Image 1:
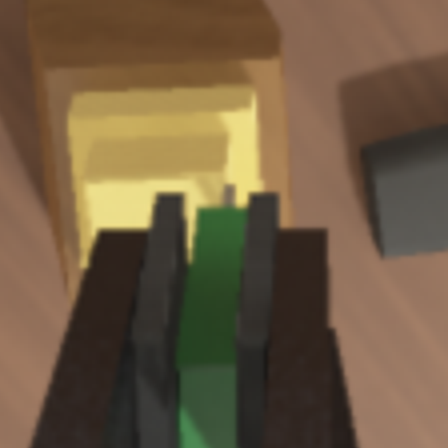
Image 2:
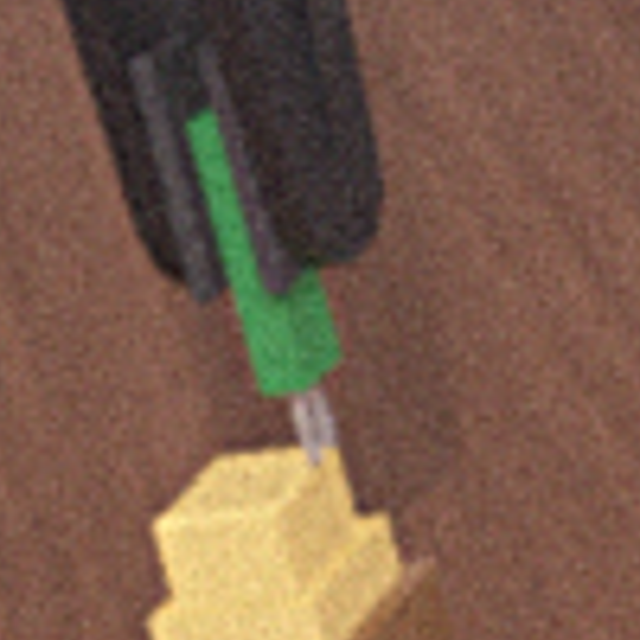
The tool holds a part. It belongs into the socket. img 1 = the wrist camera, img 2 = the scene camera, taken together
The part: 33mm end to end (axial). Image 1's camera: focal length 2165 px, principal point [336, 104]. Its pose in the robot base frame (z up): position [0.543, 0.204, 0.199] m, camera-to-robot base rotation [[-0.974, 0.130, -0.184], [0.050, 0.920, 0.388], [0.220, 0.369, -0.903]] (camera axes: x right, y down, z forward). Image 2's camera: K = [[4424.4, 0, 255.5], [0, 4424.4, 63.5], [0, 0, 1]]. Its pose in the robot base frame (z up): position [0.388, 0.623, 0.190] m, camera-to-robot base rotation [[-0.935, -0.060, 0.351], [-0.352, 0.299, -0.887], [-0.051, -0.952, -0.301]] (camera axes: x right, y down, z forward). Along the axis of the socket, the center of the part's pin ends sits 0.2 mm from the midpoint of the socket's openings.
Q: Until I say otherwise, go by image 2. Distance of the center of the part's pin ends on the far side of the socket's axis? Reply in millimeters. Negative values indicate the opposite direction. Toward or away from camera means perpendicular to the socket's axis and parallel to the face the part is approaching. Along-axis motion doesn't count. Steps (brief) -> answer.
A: Image 2: leading end at [323, 454], socket at [245, 482]
Image 1: leading end at [230, 209], socket at [161, 259]
Let g be the gap along the axis, d the offset away from image 2's camera, and s the offset to the right in image 2
s ≈ 7.4 mm
In image 2 it looks 0.5 mm out along the axis: 0.95 g + 0.3 d = 0.5
In image 1 it looks -5.0 mm out along the axis: 0.46 g - 0.69 d - 0.55 s = -5.0
Solving: g = 0.1 mm, d = 1.4 mm
So: 1.4

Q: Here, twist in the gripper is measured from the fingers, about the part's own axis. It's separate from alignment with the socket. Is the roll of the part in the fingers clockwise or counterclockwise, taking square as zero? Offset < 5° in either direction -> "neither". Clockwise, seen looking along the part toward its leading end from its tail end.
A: neither

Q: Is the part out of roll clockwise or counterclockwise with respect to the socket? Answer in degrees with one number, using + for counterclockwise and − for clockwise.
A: -3
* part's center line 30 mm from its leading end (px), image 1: [211, 394]
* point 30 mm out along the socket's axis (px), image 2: [157, 166]
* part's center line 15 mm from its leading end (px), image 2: [280, 298]
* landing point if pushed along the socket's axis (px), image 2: [324, 455]
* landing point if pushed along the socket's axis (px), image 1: [230, 208]

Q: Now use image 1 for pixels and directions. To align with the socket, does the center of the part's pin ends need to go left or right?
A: left

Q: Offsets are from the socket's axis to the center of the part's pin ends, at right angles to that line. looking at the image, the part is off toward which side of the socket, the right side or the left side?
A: the right side
